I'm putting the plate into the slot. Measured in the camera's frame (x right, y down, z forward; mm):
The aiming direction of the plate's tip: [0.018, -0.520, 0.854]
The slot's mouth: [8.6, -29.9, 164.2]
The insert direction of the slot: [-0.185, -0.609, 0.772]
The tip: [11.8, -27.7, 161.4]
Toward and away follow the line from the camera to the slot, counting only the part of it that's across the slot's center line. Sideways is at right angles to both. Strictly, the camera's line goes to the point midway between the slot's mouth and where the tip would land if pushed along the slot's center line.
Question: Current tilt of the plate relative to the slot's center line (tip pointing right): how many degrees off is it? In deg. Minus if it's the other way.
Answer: 8

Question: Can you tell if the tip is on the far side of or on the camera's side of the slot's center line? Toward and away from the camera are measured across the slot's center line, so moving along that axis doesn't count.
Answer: Far side

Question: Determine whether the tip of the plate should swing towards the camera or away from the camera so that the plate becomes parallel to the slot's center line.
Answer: Towards

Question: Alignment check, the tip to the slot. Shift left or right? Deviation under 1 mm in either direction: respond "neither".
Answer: Left
